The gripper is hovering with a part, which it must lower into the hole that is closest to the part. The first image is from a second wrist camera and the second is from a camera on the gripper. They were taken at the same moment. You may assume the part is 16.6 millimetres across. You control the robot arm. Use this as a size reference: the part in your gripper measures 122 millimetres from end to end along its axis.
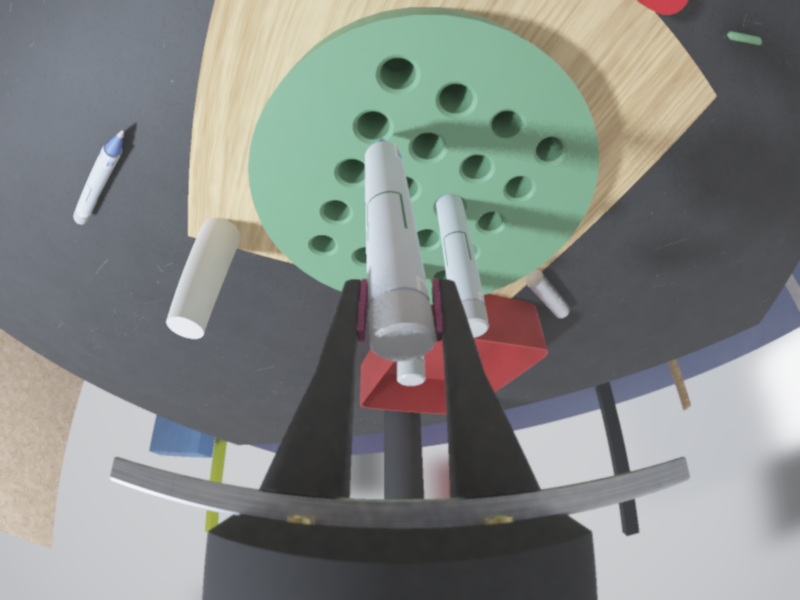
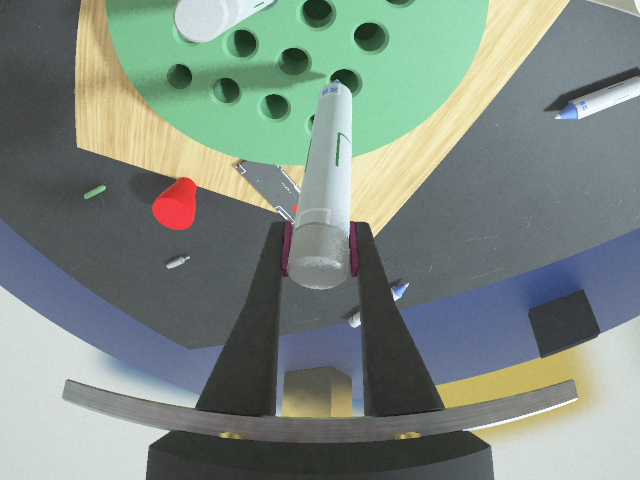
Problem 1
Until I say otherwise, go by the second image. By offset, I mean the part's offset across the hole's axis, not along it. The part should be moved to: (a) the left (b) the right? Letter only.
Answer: b

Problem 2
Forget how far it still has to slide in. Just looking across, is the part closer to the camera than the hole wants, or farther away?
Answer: closer

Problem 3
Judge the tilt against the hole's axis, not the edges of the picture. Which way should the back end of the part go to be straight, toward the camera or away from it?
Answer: Toward the camera, by 4°.

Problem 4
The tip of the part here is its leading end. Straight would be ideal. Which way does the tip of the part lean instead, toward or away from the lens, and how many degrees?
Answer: Toward the lens, 4°

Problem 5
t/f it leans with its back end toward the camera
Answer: false

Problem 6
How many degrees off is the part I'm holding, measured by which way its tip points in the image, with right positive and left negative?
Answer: 4°

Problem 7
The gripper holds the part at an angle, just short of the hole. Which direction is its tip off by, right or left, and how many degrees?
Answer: Right, 4 degrees
